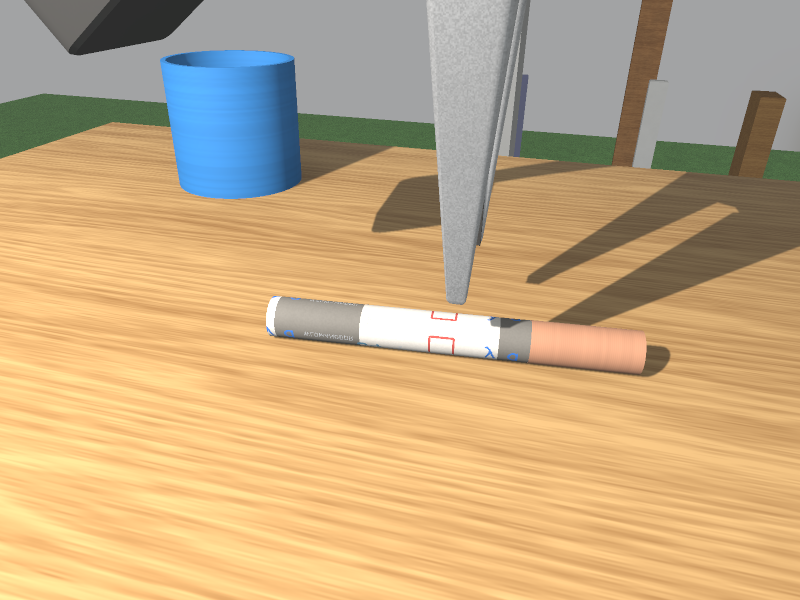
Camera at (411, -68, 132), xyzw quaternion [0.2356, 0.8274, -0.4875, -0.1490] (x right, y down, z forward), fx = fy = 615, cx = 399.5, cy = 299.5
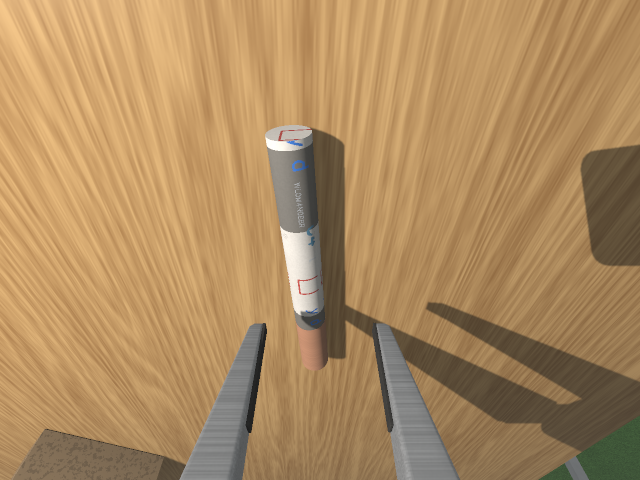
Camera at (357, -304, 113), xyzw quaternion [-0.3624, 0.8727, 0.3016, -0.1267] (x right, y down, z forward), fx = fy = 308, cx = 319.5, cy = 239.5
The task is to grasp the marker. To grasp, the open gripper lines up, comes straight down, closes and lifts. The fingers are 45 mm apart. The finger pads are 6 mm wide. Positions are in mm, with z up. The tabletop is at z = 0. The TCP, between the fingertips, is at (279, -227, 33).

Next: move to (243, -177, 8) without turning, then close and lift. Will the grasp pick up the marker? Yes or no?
Yes
